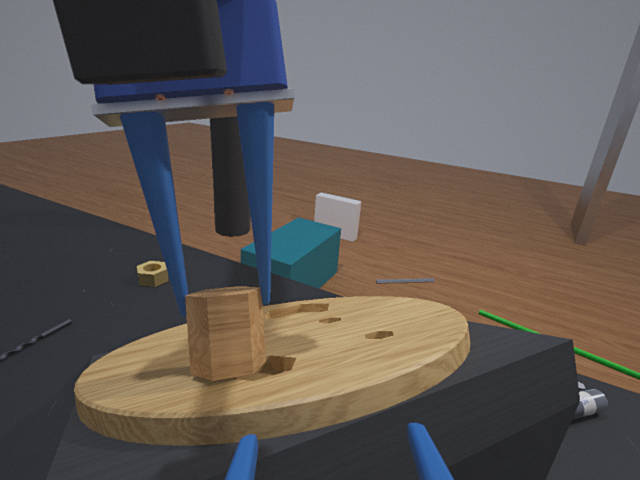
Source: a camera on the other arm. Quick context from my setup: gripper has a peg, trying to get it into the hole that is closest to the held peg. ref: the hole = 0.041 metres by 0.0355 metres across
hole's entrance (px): (262, 367)
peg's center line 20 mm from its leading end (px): (226, 330)
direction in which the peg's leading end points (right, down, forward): [0.07, 1.00, 0.01]
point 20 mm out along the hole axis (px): (257, 330)
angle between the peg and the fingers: 4 degrees
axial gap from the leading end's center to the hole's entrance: 2.5 mm
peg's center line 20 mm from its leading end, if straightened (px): (224, 330)
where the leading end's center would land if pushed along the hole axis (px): (230, 371)

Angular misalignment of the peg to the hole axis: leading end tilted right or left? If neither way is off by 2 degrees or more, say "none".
left

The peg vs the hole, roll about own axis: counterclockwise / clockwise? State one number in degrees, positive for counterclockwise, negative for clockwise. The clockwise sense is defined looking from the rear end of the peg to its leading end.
-7

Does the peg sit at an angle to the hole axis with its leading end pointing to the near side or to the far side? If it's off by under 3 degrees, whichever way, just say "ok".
ok

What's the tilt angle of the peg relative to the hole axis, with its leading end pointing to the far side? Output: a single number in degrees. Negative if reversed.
1
